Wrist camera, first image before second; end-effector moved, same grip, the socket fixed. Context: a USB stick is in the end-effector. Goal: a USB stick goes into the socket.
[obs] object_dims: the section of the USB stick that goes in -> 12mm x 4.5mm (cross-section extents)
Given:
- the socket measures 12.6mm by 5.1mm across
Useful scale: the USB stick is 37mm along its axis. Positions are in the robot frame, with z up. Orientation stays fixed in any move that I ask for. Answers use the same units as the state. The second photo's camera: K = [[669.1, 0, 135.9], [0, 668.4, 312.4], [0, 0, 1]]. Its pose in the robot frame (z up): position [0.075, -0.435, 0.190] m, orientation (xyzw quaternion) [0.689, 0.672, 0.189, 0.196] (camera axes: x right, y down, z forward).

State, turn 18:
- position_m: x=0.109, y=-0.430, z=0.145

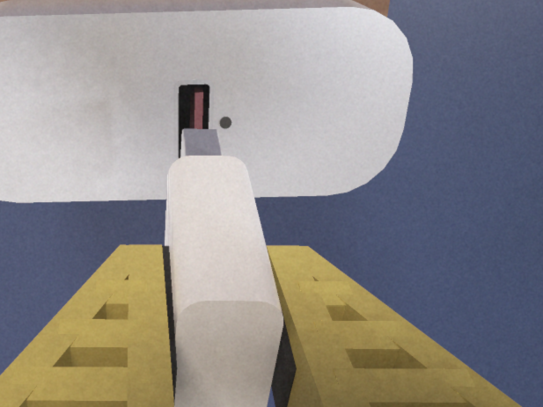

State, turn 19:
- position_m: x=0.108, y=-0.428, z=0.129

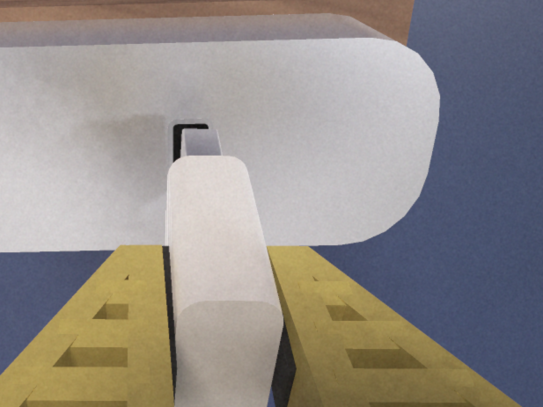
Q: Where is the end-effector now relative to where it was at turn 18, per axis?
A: x=-0.001, y=0.002, z=-0.016
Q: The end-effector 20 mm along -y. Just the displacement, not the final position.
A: x=0.000, y=-0.020, z=0.000
